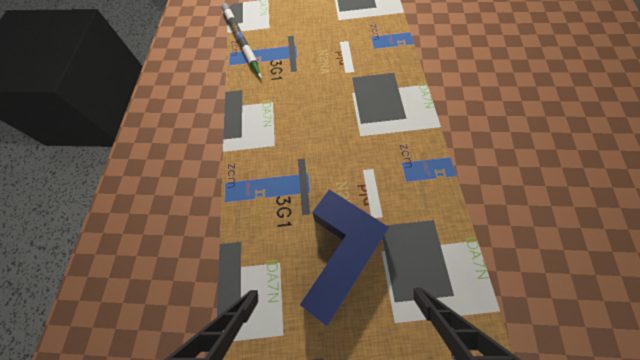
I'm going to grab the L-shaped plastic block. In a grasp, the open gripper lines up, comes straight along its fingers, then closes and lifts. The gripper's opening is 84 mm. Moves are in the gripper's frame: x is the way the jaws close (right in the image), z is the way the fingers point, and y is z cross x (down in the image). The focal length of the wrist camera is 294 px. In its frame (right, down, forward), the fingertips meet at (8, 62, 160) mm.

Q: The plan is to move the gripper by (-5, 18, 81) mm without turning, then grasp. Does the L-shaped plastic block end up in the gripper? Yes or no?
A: Yes

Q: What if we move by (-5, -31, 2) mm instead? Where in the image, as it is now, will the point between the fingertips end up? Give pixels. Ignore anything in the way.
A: (324, 238)

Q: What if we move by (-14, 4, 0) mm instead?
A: (308, 301)
